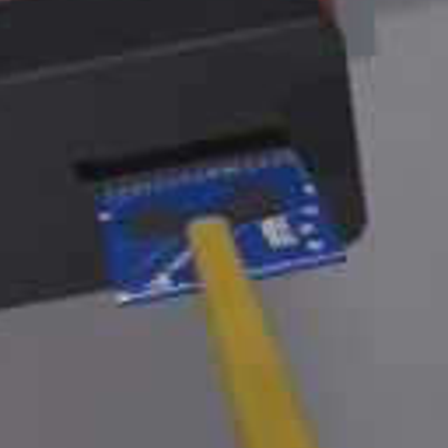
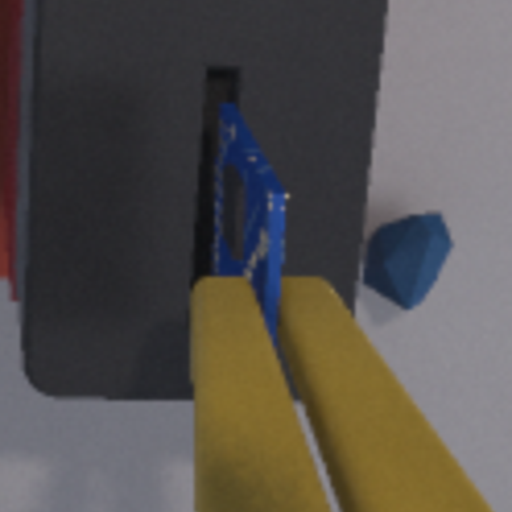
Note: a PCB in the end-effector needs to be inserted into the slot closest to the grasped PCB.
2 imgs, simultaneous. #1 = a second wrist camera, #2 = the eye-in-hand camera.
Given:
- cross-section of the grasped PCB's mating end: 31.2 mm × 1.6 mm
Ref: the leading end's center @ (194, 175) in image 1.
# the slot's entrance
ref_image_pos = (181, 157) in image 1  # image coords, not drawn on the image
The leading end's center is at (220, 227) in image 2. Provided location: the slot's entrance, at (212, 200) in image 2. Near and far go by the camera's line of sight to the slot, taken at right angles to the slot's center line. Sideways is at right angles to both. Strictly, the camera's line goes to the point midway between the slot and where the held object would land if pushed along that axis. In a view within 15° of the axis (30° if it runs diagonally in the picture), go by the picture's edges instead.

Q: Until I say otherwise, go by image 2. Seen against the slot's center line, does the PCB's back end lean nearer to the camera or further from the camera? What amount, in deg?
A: Further, 1°

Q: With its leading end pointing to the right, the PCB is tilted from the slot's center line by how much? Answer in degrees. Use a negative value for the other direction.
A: -1

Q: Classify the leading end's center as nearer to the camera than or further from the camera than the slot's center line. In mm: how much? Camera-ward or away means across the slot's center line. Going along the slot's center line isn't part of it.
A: Further, 1 mm

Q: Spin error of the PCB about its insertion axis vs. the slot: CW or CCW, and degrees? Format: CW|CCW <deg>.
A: CCW 2

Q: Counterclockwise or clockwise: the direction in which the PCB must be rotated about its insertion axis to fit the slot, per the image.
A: clockwise
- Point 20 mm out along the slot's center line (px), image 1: (202, 221)
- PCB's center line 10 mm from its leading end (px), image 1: (205, 206)
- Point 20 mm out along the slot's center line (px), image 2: (236, 261)
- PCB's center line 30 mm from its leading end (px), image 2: (268, 332)
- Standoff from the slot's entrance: 7 mm
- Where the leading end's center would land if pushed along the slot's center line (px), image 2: (213, 208)
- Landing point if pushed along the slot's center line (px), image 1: (187, 154)
